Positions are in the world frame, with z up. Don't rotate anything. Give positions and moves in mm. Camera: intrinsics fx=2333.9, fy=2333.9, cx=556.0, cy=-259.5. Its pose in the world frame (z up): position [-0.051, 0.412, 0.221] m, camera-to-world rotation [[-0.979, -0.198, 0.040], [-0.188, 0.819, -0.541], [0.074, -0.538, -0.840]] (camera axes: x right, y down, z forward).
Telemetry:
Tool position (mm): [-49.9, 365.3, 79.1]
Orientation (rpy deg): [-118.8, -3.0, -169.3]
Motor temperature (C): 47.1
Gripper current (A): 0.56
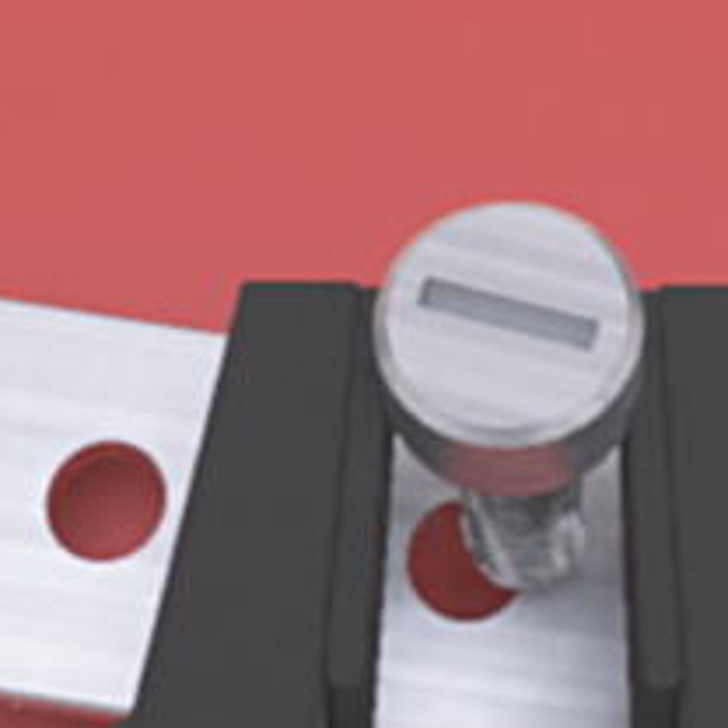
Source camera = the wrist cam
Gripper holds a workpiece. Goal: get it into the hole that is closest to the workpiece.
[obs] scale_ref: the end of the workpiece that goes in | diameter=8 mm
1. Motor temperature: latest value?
47.1 C

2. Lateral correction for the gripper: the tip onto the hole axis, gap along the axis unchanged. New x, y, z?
[-46.4, 366.7, 79.1]
